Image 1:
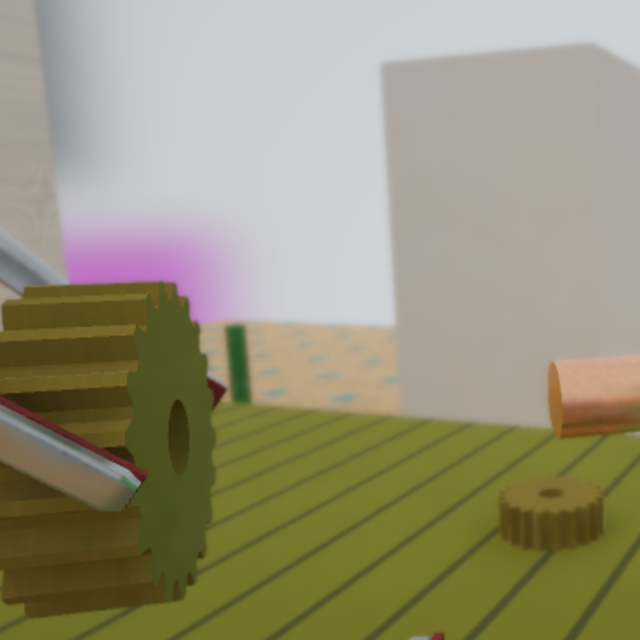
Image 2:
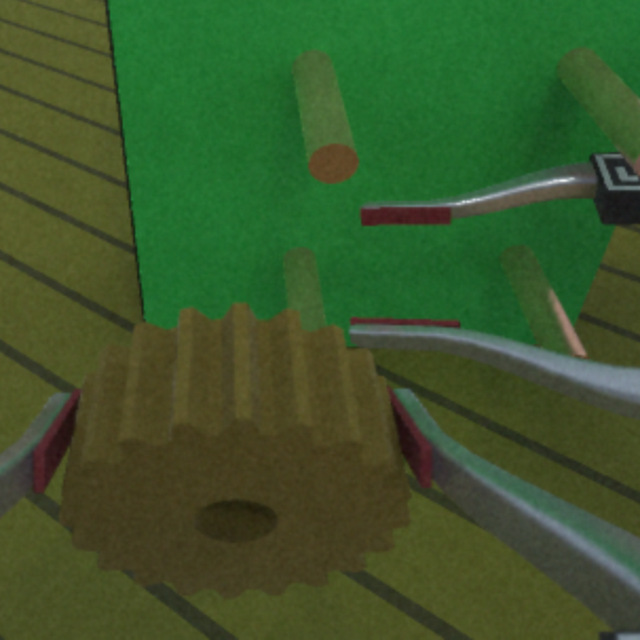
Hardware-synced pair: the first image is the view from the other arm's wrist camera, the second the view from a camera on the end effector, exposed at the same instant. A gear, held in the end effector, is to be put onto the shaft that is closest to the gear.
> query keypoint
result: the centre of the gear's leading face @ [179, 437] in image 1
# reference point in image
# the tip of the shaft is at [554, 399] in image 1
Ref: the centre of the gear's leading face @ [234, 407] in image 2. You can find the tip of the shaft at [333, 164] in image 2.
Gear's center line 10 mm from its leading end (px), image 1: [105, 443]
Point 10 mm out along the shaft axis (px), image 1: [481, 405]
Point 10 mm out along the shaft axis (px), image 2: [340, 193]
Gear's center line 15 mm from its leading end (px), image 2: [235, 504]
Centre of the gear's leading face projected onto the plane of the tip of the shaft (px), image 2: [231, 190]
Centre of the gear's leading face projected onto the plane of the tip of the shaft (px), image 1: [530, 410]
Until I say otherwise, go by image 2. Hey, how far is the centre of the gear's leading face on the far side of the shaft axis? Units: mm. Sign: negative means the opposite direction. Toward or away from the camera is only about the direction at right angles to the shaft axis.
4
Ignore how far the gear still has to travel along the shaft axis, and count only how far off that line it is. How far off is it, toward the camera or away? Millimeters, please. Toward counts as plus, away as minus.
-4 mm
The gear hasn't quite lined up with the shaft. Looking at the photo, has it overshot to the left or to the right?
It has overshot to the left.
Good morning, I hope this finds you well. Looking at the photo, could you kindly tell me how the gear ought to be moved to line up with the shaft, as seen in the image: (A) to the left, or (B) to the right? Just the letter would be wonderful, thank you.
B
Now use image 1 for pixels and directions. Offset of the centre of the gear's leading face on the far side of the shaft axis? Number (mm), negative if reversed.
23
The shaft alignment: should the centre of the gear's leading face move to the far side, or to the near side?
Near side
